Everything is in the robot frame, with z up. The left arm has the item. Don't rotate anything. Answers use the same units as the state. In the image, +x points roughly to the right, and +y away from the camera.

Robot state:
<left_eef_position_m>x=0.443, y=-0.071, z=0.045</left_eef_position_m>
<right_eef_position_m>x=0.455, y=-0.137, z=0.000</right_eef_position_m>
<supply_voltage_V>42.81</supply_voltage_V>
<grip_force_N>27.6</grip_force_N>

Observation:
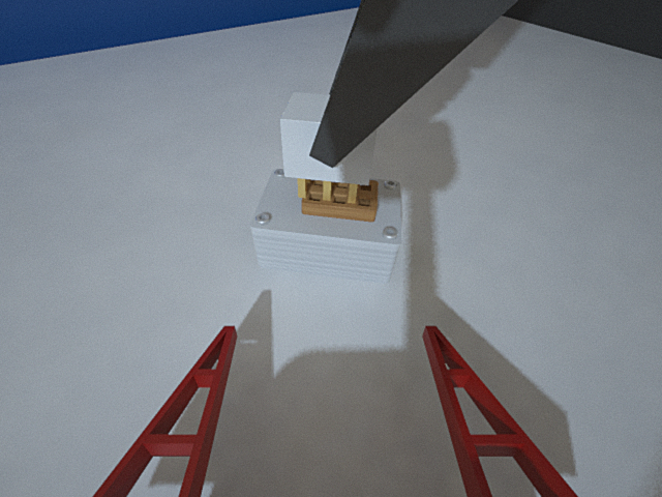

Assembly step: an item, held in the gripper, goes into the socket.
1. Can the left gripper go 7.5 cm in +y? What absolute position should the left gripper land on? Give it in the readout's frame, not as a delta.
x=0.443, y=0.004, z=0.045

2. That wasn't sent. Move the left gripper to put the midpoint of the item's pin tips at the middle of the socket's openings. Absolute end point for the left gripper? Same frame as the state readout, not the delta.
x=0.449, y=-0.070, z=0.045
